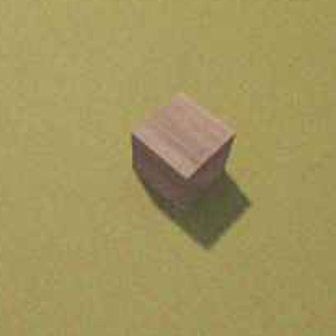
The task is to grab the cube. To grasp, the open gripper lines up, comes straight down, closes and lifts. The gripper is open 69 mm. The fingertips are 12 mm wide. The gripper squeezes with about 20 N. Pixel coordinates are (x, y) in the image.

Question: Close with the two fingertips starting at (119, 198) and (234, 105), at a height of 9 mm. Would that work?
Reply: Yes
